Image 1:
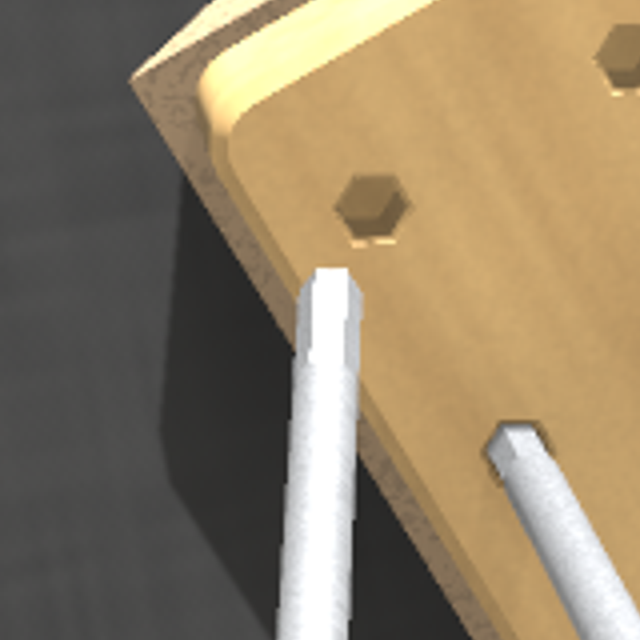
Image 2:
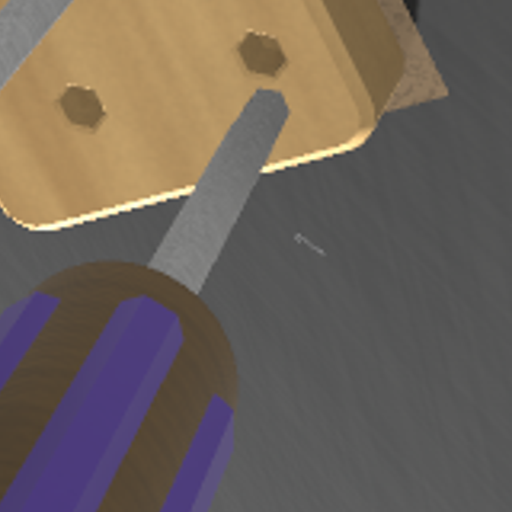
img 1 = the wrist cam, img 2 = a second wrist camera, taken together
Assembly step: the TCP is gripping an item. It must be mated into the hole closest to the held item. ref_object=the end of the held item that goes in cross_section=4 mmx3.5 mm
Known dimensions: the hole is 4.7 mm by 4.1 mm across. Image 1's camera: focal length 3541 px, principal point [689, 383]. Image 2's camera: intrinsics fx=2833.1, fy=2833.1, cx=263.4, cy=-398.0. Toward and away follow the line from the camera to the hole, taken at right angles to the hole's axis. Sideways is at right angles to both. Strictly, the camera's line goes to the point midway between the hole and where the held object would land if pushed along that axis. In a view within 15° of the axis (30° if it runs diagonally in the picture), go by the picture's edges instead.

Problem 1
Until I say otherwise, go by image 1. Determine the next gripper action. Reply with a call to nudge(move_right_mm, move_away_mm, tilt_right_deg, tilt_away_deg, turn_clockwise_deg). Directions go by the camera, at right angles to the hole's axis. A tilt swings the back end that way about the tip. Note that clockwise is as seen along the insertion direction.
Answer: nudge(4.8, 0.0, 16, -12, 0)

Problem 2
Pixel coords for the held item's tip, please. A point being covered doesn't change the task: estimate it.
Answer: [330, 290]

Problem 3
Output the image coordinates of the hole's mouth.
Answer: [373, 209]

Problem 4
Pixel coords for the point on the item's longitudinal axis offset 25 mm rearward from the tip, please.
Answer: [317, 542]

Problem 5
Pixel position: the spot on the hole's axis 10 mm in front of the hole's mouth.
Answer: [397, 256]

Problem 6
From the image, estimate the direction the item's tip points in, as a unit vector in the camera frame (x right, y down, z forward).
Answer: [-0.05, -0.61, 0.79]

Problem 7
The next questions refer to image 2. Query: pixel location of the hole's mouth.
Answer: [260, 56]

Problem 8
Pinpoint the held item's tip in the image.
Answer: [267, 108]

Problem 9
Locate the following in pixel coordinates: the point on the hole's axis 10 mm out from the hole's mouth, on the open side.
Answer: [222, 113]

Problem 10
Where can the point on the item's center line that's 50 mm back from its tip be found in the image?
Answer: [163, 297]

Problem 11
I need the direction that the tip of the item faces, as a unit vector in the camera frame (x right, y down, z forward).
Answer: [0.15, -0.08, 0.99]

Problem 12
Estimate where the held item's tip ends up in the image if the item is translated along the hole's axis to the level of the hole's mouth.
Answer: [306, 48]

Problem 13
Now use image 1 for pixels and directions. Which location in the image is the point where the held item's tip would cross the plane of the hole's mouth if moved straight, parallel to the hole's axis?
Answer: [308, 239]

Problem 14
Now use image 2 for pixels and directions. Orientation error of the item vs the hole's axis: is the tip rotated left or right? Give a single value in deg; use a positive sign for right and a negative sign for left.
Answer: -1
